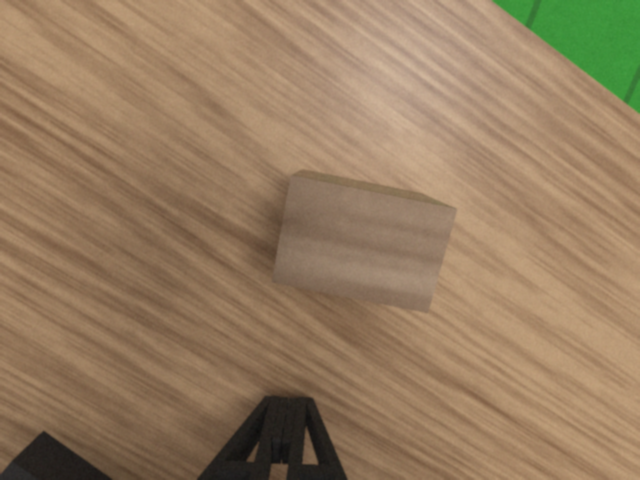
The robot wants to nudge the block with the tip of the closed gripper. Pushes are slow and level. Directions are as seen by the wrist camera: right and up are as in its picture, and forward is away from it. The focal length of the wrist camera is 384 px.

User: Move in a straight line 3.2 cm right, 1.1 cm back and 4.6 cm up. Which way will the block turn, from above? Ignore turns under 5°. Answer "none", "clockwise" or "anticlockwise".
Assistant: anticlockwise
